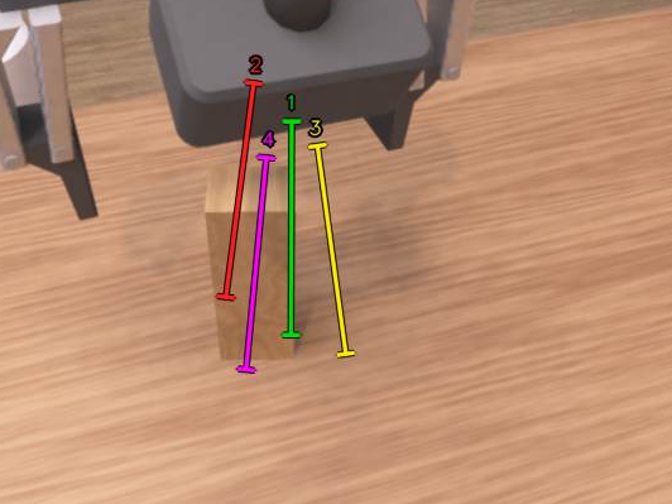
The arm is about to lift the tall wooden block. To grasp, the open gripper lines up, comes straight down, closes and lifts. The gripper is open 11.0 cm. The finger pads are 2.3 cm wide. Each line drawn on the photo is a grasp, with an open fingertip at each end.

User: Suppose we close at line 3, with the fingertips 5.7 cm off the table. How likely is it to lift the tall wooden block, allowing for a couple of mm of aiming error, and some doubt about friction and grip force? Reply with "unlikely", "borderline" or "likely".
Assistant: unlikely
